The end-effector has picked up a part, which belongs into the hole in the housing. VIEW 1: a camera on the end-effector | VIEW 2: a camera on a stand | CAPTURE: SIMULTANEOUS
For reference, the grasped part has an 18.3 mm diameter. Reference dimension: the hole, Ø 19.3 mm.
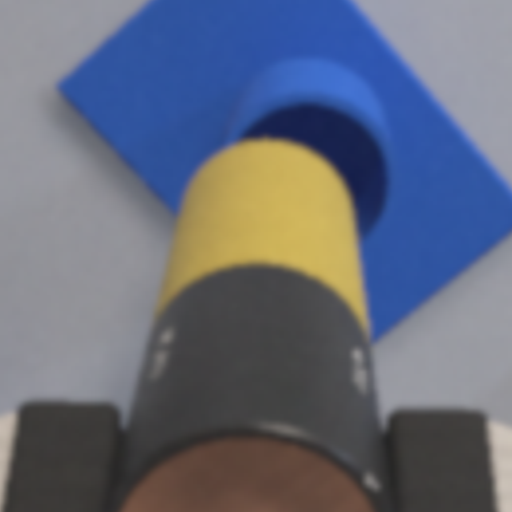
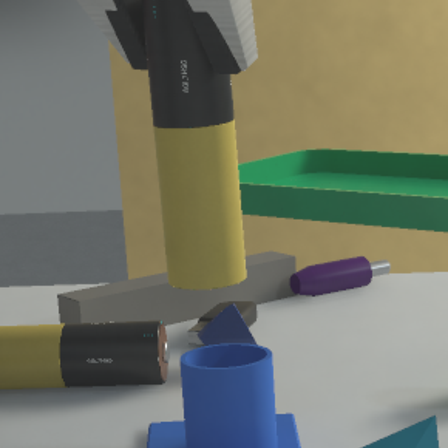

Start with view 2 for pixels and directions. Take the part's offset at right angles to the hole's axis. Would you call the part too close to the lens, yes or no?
No
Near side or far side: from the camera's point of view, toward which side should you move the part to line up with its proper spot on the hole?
Near side
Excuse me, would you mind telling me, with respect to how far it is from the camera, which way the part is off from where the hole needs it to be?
Too far from the camera
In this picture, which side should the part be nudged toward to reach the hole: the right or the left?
It should be nudged toward the right.
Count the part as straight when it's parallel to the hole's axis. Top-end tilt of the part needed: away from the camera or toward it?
The top end needs tilting 2° away from the camera.
